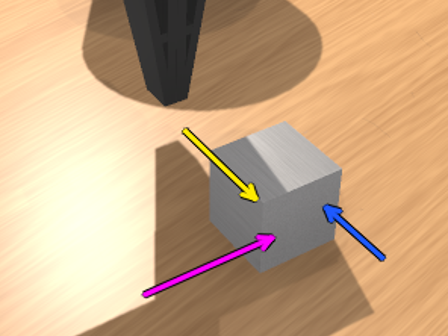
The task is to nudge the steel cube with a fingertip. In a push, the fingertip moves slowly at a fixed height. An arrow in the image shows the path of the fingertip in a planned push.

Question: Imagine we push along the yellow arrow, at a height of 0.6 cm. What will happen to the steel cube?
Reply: It slides along with almost no turn.
